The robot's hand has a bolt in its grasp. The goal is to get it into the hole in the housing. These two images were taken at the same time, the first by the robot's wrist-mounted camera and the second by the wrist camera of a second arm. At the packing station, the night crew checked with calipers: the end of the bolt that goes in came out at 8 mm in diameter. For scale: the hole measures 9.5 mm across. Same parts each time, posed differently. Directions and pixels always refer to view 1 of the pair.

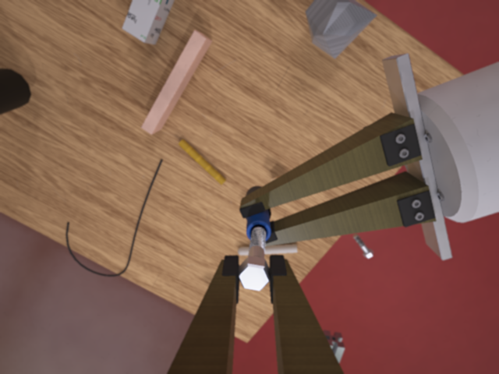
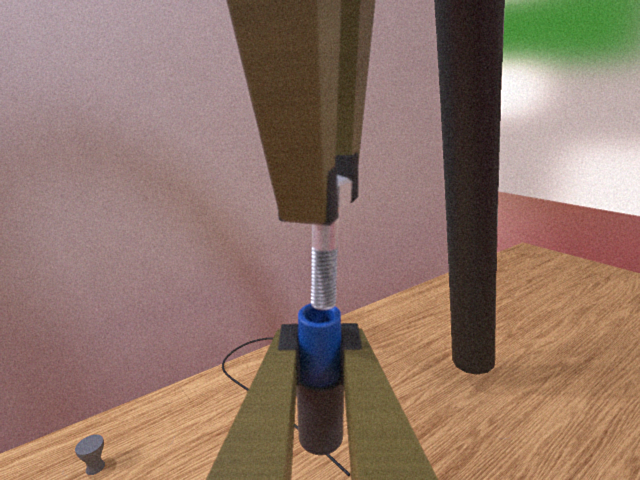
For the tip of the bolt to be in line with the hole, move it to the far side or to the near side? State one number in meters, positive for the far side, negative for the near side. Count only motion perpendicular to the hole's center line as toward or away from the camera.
+0.0014

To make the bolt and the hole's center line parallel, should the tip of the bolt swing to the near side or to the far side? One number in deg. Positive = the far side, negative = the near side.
0
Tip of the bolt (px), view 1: (258, 233)
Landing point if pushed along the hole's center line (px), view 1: (258, 230)

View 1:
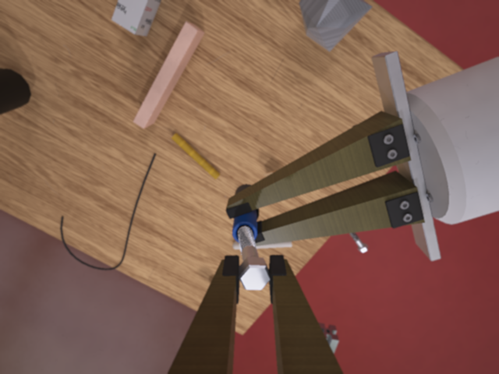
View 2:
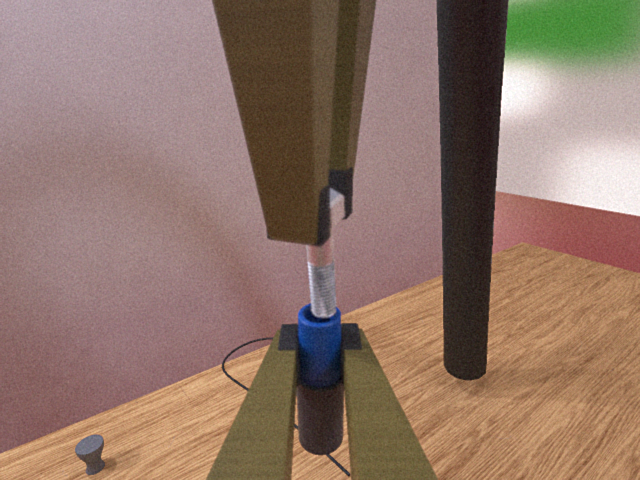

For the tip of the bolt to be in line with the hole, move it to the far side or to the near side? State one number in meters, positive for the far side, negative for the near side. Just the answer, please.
+0.0016

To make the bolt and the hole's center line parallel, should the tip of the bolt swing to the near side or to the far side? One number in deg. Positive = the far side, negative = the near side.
-1
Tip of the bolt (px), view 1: (244, 232)
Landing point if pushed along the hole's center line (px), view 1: (244, 230)

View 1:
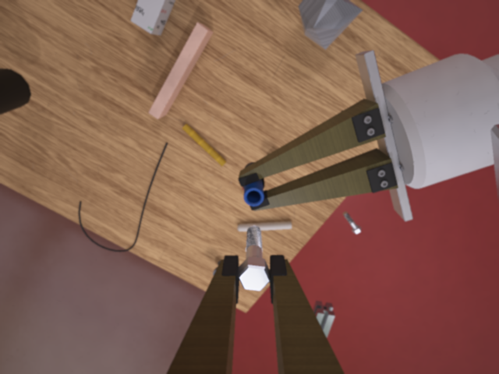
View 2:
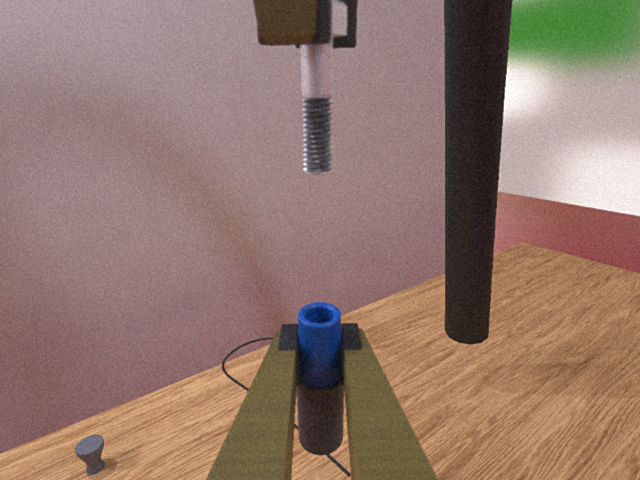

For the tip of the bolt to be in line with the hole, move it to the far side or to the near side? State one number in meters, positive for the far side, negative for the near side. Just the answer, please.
0.0000

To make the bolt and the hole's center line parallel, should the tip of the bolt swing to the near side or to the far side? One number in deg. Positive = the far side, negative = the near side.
0
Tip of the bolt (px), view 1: (254, 231)
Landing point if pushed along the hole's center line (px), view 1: (253, 197)

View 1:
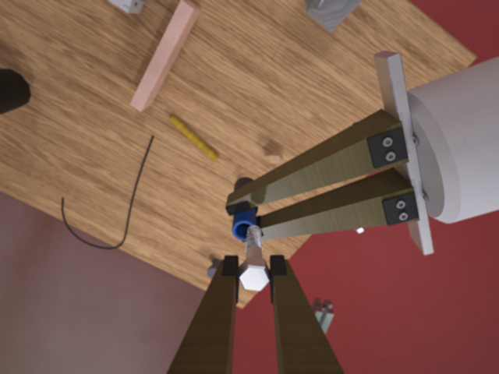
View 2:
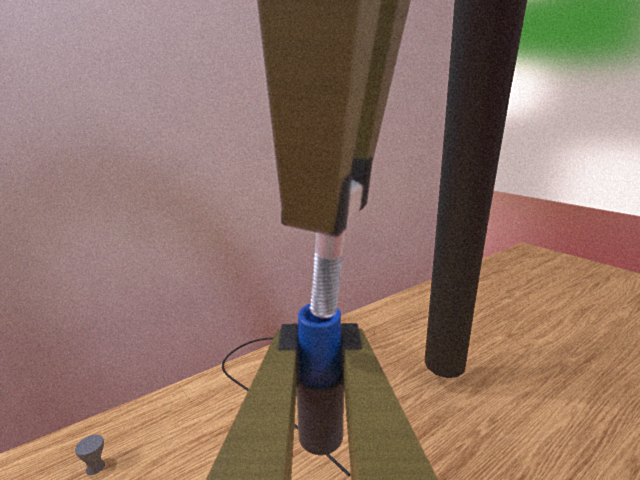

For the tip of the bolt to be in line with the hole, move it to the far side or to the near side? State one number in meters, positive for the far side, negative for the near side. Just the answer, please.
+0.0035

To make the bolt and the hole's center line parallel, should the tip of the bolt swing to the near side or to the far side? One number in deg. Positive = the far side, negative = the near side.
-5
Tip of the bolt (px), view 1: (254, 231)
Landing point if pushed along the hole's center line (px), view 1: (253, 225)

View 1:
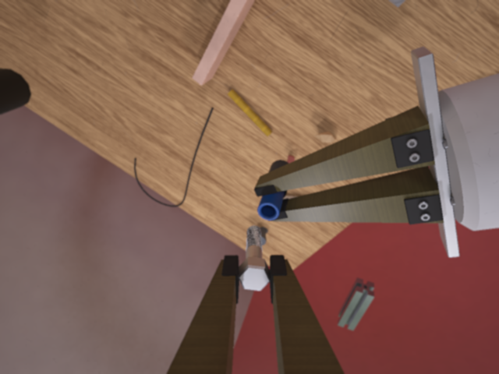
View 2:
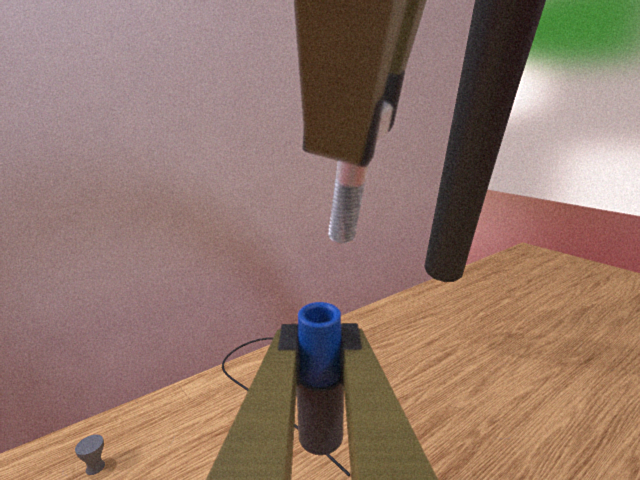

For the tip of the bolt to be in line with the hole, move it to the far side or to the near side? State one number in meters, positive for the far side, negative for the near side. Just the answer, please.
+0.0052

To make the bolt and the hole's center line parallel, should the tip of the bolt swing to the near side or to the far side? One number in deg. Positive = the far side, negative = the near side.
-14
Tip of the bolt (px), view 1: (254, 231)
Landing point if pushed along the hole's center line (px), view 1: (263, 203)

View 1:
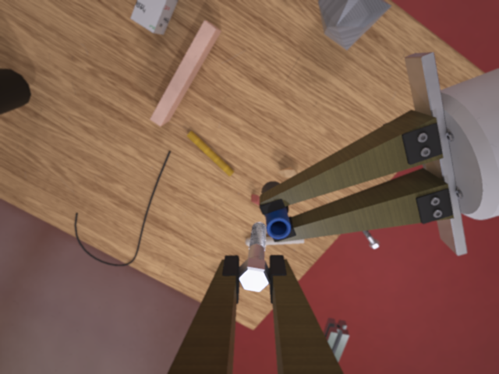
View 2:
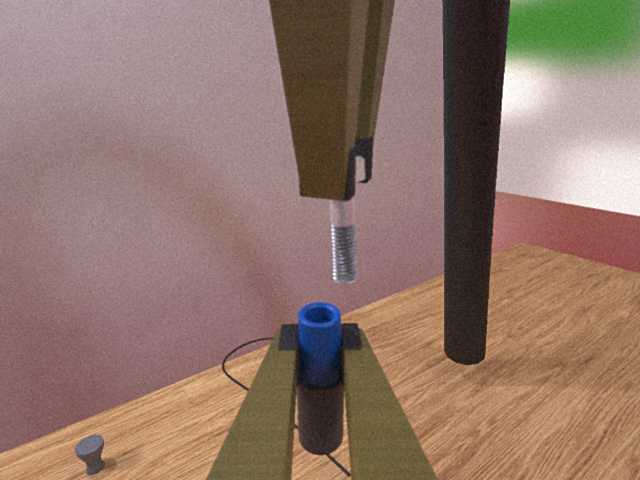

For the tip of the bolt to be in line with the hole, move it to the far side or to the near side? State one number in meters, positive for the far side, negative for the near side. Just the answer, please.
+0.0061

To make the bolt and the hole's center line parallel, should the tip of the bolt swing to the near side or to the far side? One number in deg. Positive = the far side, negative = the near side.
+4
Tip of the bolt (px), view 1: (259, 227)
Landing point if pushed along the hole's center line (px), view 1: (258, 221)
